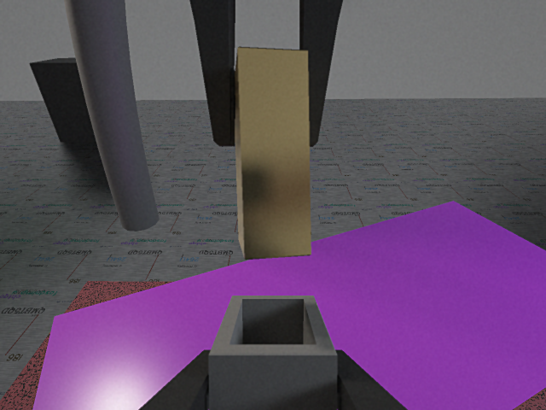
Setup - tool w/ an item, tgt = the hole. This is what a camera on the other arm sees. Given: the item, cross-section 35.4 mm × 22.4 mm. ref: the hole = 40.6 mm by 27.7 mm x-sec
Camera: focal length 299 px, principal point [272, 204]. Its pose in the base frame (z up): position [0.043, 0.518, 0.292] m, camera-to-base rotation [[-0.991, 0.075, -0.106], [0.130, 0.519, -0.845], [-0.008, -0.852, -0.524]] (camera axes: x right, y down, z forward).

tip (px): [270, 247]
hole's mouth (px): [272, 317]
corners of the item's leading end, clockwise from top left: [239, 240], [287, 238], [309, 255], [245, 259]
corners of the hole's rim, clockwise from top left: [242, 299], [303, 299], [316, 344], [229, 344]
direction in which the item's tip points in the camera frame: [0.03, 1.00, 0.07]
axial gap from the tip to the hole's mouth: 26.9 mm
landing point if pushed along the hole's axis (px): [270, 315]
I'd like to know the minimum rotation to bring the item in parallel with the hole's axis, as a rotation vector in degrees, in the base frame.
[1, -1, -1]
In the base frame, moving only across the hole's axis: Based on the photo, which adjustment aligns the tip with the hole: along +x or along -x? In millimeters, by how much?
-x, 0.9 mm
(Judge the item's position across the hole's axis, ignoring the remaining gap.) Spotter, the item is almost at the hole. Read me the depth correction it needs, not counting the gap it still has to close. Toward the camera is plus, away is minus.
+2.0 mm
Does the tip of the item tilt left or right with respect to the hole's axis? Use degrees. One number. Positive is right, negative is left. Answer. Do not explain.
1
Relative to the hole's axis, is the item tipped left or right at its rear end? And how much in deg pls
left, 1 degree
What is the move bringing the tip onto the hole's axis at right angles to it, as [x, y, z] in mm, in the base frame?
[-0.9, 1.8, 0.9]
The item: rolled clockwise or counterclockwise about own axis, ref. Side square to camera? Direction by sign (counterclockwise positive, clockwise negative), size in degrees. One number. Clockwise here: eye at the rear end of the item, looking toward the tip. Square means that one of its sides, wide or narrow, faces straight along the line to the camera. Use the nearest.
9
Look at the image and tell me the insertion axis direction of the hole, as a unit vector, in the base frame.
[0.07, 0.48, -0.87]
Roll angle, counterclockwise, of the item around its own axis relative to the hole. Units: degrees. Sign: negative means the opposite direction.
10
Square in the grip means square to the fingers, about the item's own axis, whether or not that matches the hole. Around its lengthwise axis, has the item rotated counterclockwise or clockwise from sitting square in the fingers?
counterclockwise
